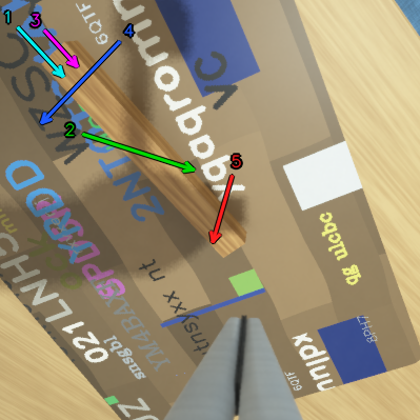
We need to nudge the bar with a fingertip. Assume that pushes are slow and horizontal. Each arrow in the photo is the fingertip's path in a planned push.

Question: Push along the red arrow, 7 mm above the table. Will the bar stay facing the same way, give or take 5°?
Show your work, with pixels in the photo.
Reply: The push goes from (232, 176) to (212, 241).
In the photo, it goes mostly down.
The center of mass is at (156, 158).
The push's line passes right of the center of mass.
Pushing down, right of the center of mass, turns it clockwise.
Answer: No
